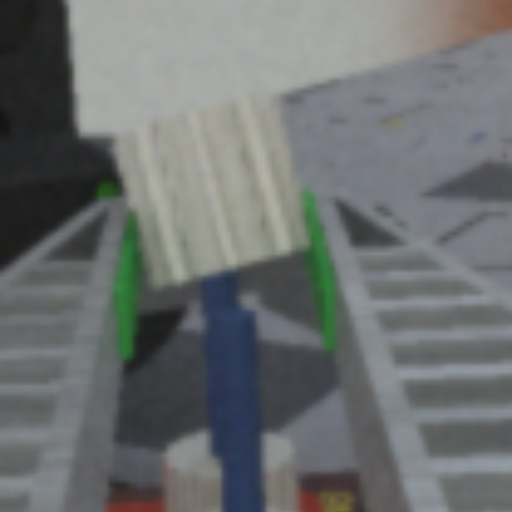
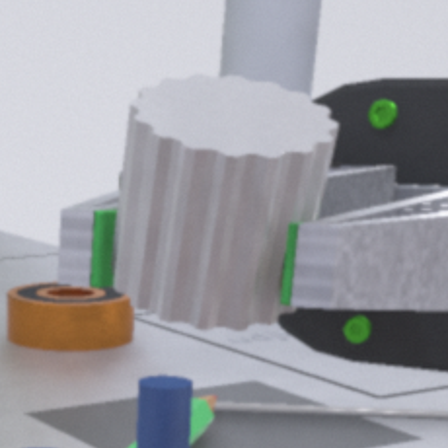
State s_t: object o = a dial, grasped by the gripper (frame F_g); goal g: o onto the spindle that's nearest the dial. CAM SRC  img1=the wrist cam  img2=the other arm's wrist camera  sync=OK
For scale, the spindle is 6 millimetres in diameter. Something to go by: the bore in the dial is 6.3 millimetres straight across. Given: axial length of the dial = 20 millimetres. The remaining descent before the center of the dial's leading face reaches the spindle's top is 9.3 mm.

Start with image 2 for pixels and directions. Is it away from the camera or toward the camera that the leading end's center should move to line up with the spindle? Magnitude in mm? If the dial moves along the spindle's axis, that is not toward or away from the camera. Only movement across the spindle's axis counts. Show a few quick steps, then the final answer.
Image 2: leading end at (205, 281), spindle at (165, 381)
Image 1: leading end at (234, 267), spindle at (234, 314)
Let g be the gap along the axis, d the offset away from image 2's camera, and s the offset to the right in image 2
s ≈ 3.9 mm
In image 2 it looks 11.3 mm out along the axis: 0.97 g + 0.24 d = 11.3
In image 1 it looks 6.0 mm out along the axis: 0.96 g - 0.26 d - 0.11 s = 6.0
Solving: g = 9.3 mm, d = 9.6 mm
Answer: toward, 9.6 mm
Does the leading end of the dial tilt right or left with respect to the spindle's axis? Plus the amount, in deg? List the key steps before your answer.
Leading end at (205, 281)
10 mm back along its center line: (219, 199)
If it were straight, that would be at (210, 191)
The difference has a component of 9.2 px right
At about 9.2 px/mm, that's 9.2 / 9.2 = 1.0 mm
Its rear end leans asin(1.0 / 10) = 6° that way, so its leading end points left
Answer: left, 6°
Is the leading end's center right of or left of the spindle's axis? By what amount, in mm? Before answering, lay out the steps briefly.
Leading end at (205, 281), spindle at (165, 381)
Gap along the axis ≈ 9.3 mm
Pushed straight on, it lands at (201, 362)
Its miss has a component of 34.5 px right
Scale that way ≈ 8.91 px/mm
Offset = 34.5 / 8.91 = 3.9 mm
Answer: right, 3.9 mm
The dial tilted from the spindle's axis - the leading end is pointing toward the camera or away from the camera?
away
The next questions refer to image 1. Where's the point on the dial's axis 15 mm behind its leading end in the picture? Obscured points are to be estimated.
(203, 153)
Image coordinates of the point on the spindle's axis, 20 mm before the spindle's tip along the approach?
(227, 169)
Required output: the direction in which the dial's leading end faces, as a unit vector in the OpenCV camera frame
[0.26, 0.96, -0.07]
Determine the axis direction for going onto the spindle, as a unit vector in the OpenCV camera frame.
[0.05, 0.98, 0.18]
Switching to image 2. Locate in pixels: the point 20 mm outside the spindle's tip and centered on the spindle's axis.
(173, 194)
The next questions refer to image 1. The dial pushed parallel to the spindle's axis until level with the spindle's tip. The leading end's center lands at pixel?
(237, 337)
